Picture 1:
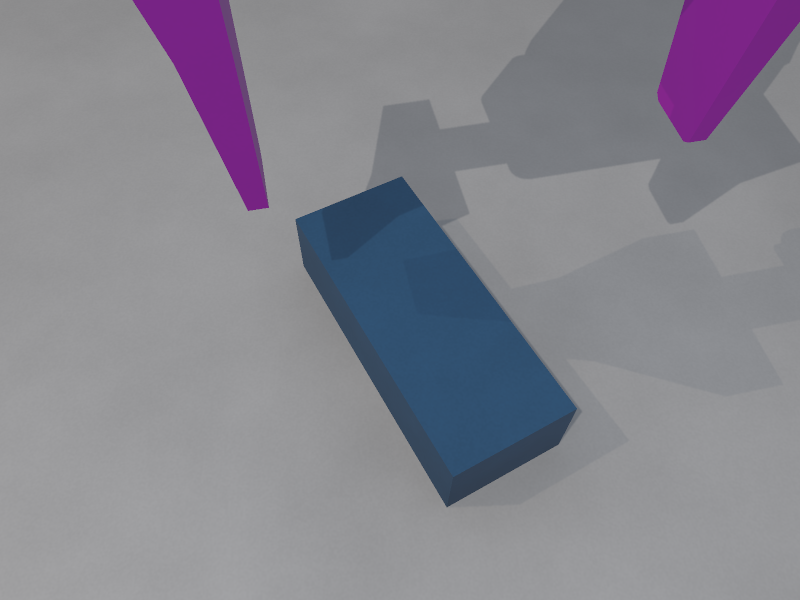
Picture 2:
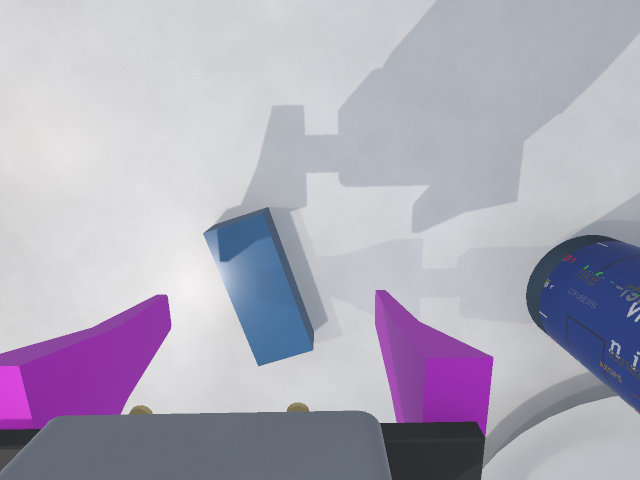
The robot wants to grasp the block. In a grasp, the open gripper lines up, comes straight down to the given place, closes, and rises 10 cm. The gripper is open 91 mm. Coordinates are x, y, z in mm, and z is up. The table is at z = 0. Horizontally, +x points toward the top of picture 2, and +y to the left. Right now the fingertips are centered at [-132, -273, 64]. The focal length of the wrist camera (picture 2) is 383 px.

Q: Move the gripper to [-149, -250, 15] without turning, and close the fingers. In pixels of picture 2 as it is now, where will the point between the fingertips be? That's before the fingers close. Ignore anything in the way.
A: [242, 299]

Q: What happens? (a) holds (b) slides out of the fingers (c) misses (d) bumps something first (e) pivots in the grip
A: a
